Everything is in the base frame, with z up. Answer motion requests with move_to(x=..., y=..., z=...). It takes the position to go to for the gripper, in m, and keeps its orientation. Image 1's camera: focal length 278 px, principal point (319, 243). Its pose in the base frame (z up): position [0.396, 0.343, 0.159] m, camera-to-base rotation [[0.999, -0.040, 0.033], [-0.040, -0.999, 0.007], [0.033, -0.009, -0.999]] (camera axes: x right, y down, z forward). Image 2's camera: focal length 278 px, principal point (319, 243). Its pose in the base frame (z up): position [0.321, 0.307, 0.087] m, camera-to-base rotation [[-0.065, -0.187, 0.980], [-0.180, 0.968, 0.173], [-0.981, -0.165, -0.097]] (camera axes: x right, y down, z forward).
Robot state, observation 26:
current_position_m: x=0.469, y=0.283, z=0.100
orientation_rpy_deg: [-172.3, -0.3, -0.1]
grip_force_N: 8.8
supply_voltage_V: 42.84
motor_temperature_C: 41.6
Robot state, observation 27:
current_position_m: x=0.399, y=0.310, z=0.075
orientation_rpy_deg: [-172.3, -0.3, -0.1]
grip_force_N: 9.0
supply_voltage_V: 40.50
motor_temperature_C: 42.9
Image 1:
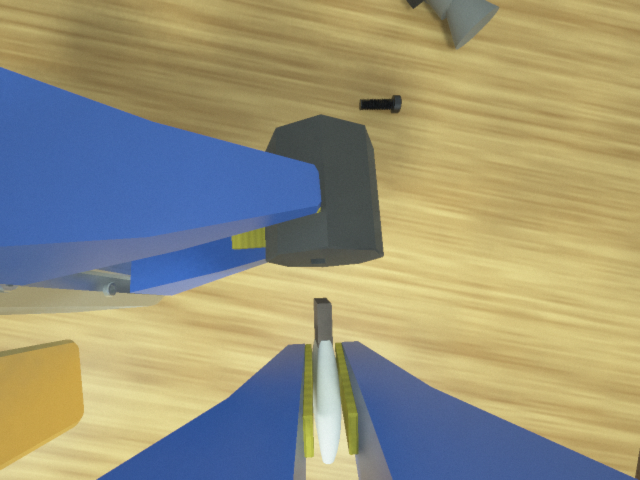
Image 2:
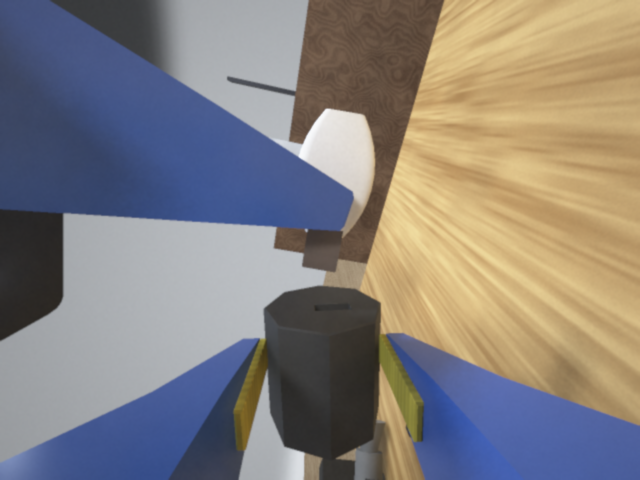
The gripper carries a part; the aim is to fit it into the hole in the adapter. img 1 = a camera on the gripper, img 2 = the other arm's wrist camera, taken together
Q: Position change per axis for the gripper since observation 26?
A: x=-0.070, y=0.027, z=-0.025
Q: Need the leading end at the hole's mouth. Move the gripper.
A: move_to(x=0.399, y=0.321, z=0.069)
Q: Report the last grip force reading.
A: 9.0 N
